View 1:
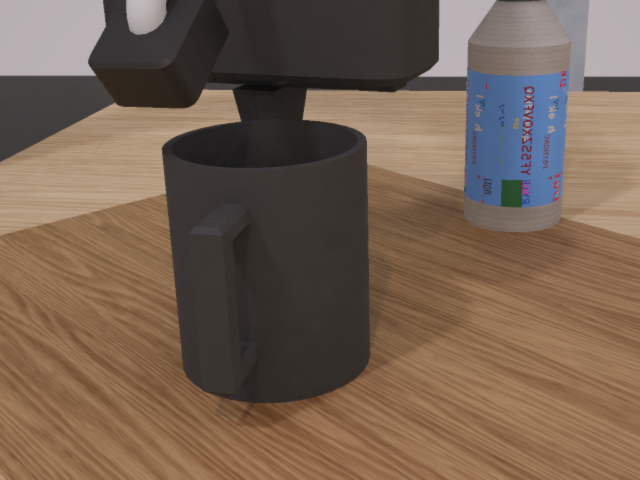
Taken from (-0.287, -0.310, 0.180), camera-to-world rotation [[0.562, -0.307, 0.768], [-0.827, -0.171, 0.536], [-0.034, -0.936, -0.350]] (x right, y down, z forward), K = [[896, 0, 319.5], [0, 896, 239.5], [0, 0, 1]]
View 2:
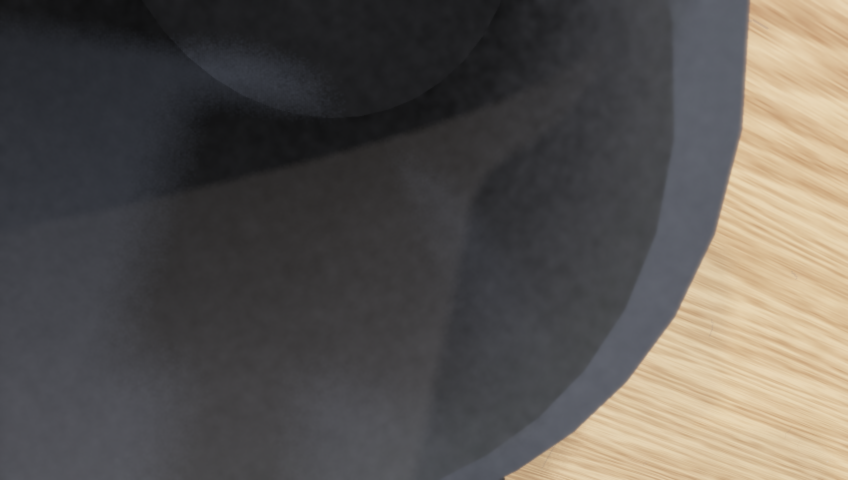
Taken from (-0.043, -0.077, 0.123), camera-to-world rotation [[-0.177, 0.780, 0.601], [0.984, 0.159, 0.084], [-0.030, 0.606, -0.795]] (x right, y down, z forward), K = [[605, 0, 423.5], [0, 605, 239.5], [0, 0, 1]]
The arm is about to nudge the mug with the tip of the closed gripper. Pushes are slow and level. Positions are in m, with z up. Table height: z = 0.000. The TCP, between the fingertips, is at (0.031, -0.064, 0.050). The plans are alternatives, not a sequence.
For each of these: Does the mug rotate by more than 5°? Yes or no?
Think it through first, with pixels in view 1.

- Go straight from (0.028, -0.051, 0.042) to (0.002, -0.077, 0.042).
Center of mass: (267, 273)
Path: (252, 215) to (262, 241)
Looking along the push, its line passes 0.003 m left of the center of mass.
That leaves almost no lever to turn it.
Answer: No

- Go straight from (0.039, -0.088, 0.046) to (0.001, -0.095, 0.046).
Center of mass: (267, 273)
Path: (329, 213) to (292, 241)
The line of the push goes through the center of mass.
That leaves almost no lever to turn it.
Answer: No

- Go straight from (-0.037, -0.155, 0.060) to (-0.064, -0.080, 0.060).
Center of mass: (267, 273)
Path: (368, 265) to (158, 252)
Looking along the push, its line passes 0.032 m left of the center of mass.
Pushing on the left turns it clockwise.
Answer: Yes
